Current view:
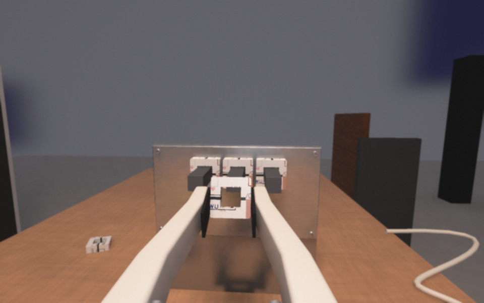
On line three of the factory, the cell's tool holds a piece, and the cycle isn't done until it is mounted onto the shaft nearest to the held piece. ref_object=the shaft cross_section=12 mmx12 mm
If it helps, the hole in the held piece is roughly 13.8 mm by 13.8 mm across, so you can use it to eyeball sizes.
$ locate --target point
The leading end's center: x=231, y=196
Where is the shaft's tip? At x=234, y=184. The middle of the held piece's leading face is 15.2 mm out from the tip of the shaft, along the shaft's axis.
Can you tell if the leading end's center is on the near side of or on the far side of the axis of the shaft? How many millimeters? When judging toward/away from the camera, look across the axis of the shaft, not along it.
4 mm to the far side
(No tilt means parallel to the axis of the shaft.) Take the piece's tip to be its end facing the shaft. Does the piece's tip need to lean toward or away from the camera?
It needs to lean toward the camera.
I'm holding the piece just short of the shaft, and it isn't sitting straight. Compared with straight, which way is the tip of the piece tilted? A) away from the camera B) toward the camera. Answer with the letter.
A
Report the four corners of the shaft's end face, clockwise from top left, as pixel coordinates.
x=226, y=176, x=242, y=177, x=241, y=192, x=226, y=192
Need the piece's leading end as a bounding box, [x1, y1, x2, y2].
[212, 177, 251, 216]
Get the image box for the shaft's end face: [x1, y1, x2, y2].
[226, 176, 242, 192]
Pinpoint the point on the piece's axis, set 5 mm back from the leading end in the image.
x=231, y=197
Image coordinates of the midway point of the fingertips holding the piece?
x=230, y=197
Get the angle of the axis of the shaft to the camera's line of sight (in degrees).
16.5
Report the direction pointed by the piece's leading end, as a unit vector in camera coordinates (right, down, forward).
[0.04, 0.13, 0.99]
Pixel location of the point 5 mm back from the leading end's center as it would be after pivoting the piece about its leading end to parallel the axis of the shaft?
x=230, y=199
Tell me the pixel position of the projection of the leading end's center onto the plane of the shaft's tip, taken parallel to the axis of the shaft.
x=233, y=190
